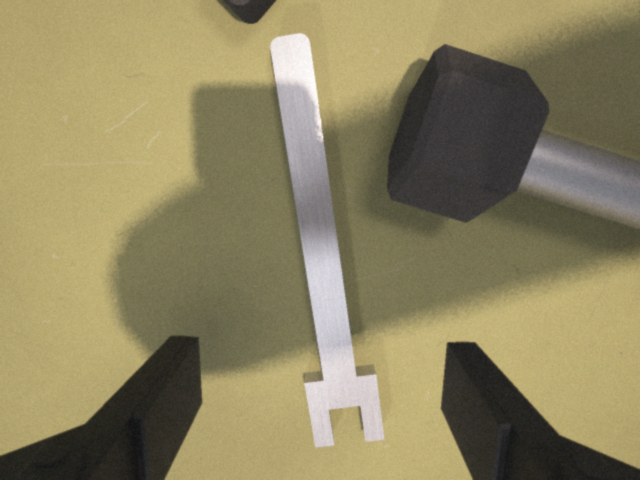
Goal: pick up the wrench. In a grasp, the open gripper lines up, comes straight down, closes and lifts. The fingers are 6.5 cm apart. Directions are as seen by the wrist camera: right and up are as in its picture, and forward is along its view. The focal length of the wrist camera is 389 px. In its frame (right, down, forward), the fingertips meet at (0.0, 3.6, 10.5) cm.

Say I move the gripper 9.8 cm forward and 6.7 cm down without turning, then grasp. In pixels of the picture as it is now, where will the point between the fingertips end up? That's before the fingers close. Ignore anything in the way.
(320, 437)

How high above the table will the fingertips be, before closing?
0.4 cm

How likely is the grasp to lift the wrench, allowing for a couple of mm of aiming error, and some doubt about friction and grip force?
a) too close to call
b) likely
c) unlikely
a
